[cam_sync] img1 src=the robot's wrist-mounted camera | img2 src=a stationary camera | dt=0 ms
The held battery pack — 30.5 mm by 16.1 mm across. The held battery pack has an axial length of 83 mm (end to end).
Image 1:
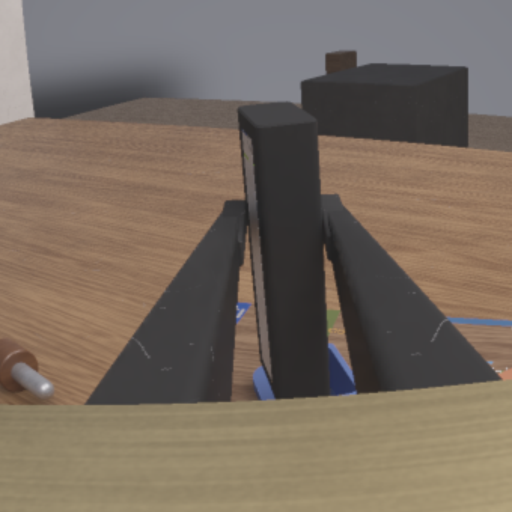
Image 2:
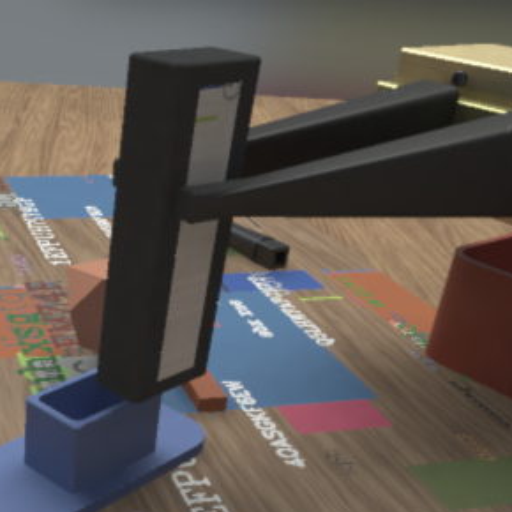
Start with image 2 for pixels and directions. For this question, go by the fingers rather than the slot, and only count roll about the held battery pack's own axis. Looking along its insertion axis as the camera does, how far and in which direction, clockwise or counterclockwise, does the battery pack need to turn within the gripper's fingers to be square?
It needs to turn 12° clockwise in the fingers.
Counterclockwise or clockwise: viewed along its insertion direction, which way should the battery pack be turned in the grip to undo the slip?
It should be turned clockwise in the grip.
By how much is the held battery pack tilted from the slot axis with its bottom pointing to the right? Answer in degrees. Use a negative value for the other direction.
-1
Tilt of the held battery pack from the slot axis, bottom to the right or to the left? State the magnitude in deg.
1 deg left
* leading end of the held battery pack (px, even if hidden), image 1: [293, 378]
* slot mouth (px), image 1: [319, 372]
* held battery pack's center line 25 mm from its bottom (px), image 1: [288, 308]
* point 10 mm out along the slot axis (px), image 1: [318, 346]
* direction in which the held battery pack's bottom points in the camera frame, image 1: [0.06, 0.94, 0.33]
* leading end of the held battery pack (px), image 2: [151, 378]
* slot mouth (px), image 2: [95, 392]
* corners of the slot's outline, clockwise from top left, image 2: [34, 398], [112, 365], [154, 387], [76, 422]
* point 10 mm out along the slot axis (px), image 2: [97, 361]
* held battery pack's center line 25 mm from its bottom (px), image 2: [163, 294]
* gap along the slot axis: 5.9 mm
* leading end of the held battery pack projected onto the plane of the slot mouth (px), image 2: [149, 396]
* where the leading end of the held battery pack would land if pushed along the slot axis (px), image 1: [294, 394]
